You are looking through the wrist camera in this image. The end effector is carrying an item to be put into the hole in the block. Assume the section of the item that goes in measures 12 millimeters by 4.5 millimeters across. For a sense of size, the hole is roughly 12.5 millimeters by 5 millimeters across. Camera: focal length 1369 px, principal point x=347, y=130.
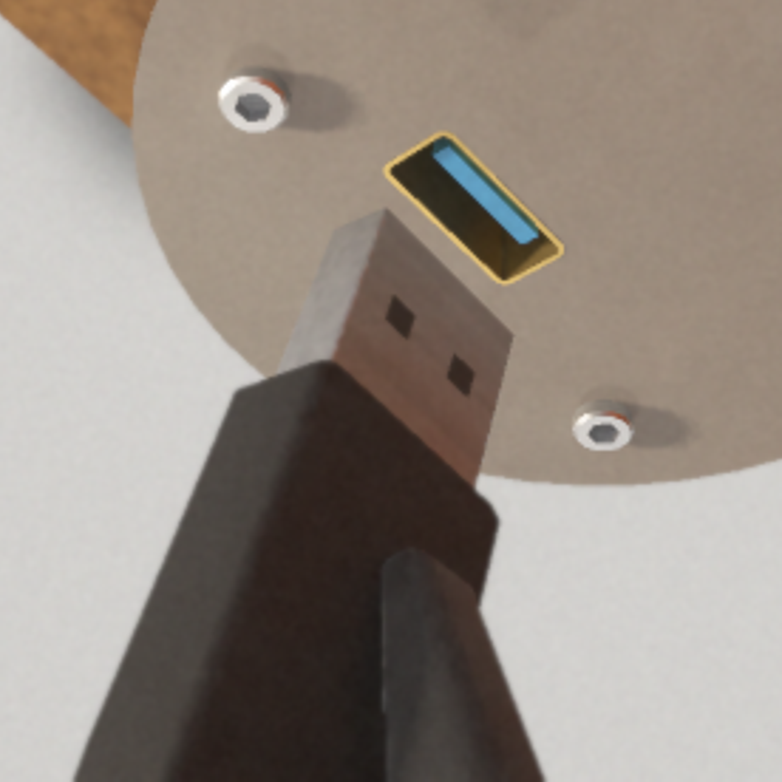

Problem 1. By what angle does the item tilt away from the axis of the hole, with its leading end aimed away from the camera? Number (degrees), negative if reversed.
-6.1
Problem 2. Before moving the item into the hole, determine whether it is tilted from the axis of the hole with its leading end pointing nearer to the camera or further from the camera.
nearer
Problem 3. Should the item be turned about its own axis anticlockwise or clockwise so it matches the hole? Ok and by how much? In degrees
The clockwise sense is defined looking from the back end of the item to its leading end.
0.0 deg
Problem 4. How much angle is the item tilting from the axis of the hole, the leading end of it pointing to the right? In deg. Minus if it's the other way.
11.0
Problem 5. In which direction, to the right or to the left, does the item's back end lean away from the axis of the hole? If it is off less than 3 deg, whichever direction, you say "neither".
left
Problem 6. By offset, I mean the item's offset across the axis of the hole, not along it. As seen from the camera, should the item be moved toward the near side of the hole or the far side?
far
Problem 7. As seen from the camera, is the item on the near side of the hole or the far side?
near
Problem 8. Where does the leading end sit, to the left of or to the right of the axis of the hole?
left
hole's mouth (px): x=475, y=210
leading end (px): x=425, y=281
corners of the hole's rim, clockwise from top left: x=385, y=169, x=445, y=132, x=562, y=250, x=503, y=282
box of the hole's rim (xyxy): [385, 132, 562, 282]
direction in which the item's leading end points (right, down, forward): [0.28, -0.66, 0.69]
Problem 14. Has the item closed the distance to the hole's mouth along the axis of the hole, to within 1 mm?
no
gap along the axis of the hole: 10.3 mm
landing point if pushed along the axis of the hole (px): x=432, y=171
